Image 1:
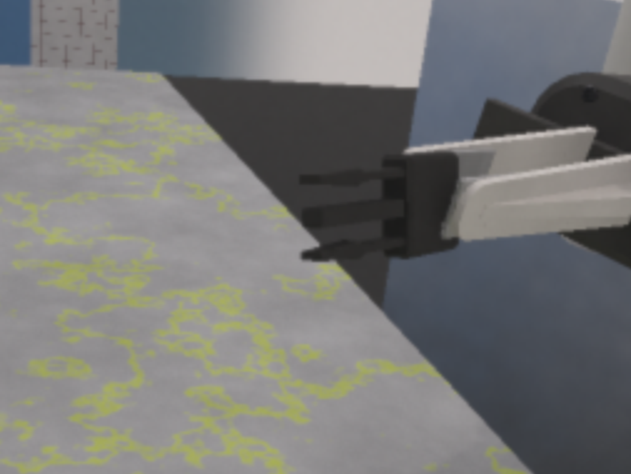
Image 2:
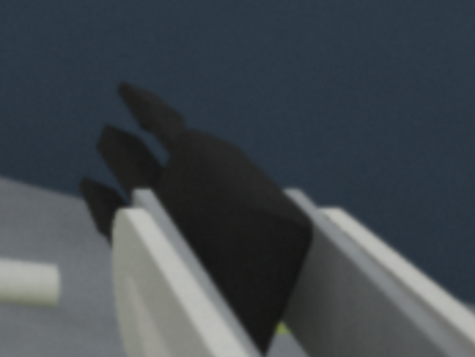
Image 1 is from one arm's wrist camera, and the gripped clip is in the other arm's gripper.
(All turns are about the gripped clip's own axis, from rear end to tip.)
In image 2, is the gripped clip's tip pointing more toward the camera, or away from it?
Away

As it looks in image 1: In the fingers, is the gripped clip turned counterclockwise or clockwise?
Counterclockwise

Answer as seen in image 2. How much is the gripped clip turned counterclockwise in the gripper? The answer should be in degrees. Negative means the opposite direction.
-22

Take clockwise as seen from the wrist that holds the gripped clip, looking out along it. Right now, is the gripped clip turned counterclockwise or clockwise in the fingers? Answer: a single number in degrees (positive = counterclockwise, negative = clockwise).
-22

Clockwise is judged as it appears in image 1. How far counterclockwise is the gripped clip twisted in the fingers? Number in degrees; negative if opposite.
22
